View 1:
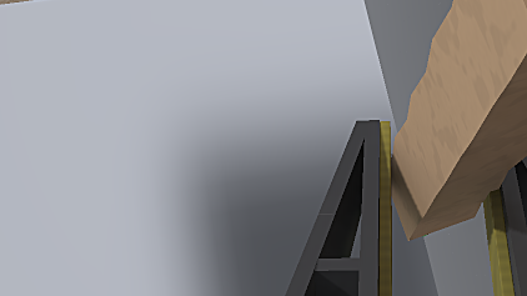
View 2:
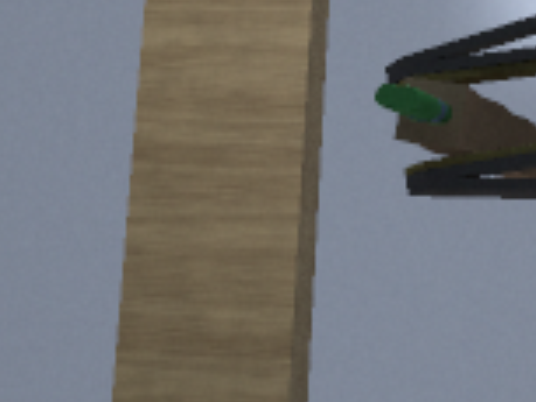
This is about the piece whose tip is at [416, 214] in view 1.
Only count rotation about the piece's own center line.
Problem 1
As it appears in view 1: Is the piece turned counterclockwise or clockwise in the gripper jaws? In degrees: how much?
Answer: counterclockwise, 19°

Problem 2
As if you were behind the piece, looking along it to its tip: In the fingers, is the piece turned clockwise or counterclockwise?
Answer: counterclockwise
